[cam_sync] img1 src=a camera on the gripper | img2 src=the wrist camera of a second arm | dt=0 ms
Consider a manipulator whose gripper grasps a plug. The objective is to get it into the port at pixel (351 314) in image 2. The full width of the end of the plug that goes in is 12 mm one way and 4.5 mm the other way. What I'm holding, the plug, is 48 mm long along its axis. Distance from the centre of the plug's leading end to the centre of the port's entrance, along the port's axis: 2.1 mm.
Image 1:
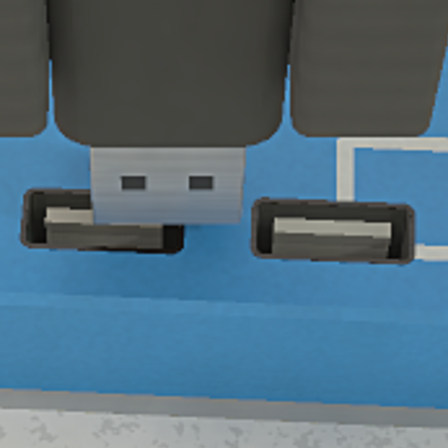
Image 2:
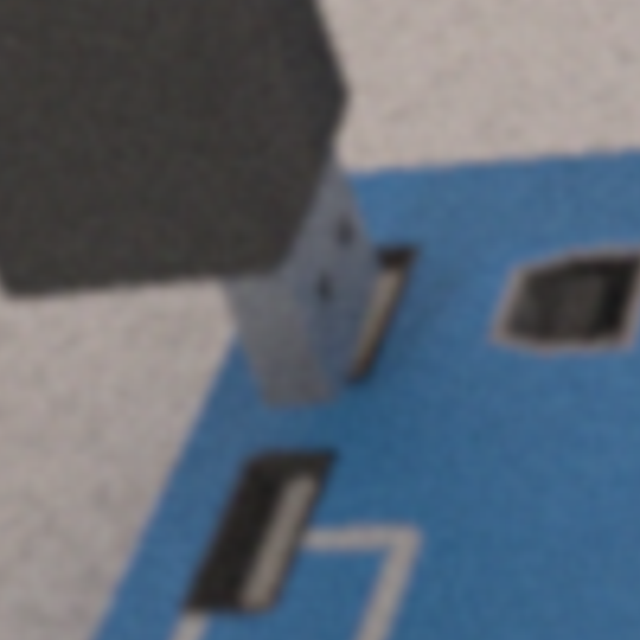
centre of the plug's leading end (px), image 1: [166, 202]
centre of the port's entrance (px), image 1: [103, 220]
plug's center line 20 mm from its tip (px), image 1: [169, 33]
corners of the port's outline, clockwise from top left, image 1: [29, 192], [180, 198], [178, 250], [24, 243]
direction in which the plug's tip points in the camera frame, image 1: [0.00, 0.37, 0.93]
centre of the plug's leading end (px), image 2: [326, 341]
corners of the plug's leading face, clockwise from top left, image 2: [313, 281], [384, 274], [339, 405], [265, 411]
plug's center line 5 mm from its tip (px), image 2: [301, 274]
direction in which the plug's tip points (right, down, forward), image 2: [0.25, 0.81, 0.54]
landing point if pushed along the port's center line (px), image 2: [336, 369]
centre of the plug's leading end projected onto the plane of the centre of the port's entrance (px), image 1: [166, 218]
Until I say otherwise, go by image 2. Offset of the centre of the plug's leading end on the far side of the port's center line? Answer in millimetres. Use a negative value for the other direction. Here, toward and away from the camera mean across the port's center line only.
-4.8
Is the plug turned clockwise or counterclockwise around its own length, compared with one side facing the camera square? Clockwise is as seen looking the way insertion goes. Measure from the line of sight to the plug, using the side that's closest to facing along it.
clockwise
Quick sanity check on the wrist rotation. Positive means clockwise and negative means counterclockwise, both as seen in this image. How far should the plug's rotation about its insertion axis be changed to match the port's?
3°
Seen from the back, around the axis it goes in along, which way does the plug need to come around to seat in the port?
Clockwise
